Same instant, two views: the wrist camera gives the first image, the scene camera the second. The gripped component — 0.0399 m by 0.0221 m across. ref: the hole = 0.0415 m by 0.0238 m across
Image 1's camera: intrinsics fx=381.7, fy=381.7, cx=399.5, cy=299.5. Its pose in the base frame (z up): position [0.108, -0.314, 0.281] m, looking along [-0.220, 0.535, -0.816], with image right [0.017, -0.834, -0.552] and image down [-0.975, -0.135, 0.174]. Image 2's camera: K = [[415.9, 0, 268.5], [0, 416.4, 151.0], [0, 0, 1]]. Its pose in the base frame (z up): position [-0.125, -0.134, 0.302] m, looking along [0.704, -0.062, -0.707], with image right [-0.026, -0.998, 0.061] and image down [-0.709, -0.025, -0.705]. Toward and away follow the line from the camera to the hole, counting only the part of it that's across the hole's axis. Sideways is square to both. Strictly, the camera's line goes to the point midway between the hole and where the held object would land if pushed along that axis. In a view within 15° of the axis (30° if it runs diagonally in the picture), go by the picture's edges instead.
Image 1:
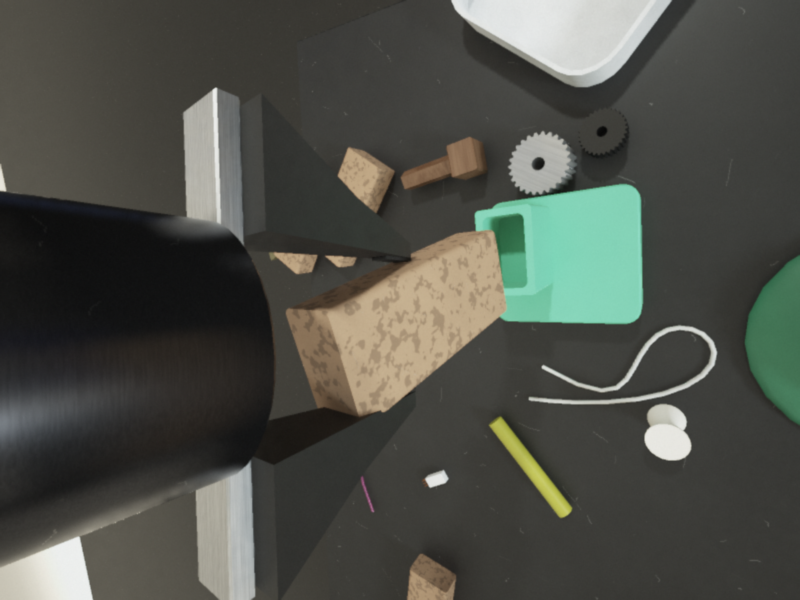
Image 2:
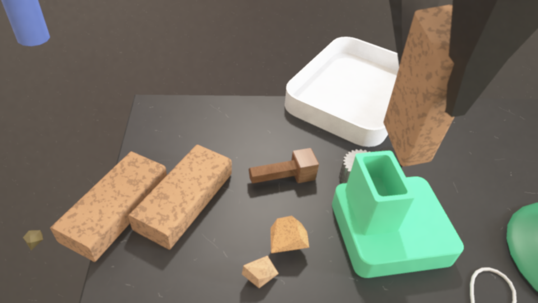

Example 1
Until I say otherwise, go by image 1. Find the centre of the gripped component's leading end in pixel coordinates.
(479, 272)

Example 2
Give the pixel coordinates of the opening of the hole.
(504, 252)

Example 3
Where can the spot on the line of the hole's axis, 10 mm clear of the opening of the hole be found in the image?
(498, 253)

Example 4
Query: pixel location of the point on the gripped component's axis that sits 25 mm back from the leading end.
(450, 291)

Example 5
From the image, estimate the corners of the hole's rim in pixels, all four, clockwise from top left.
(482, 217), (523, 212), (527, 287), (487, 288)

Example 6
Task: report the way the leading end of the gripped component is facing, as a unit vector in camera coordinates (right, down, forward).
[0.64, -0.36, 0.68]

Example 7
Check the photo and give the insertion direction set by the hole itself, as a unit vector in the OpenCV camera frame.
[0.55, -0.17, 0.82]

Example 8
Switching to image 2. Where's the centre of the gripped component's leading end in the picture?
(406, 139)

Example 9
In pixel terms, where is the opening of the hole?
(384, 174)

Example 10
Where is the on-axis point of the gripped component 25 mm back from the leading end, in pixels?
(415, 118)

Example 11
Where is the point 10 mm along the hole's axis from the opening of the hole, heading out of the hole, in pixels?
(387, 165)

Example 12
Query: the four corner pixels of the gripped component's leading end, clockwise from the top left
(382, 120), (411, 114), (433, 160), (401, 167)

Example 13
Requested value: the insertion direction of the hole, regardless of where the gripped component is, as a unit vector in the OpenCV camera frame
[-0.06, 0.70, 0.71]

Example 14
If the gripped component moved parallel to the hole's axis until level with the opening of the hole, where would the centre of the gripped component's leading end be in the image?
(390, 181)

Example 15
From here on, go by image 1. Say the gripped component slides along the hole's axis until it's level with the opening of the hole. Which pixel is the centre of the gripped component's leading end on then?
(508, 264)

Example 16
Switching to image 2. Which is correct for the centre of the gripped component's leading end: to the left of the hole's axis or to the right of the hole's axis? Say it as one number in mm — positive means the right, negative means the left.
6

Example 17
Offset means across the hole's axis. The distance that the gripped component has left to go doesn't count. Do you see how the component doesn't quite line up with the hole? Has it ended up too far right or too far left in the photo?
It's ended up too far right.

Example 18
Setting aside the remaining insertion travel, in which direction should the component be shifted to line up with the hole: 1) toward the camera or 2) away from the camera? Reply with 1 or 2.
2

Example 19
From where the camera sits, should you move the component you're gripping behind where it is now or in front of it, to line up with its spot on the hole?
Behind

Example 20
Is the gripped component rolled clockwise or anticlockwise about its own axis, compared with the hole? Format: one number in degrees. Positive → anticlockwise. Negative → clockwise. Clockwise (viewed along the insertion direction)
0.7

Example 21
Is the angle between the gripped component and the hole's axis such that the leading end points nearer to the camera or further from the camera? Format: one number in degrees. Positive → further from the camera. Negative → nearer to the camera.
14.2

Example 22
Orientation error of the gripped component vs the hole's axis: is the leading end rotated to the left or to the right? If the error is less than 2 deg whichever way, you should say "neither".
neither

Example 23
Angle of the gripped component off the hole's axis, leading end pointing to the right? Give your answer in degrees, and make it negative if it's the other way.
0.5
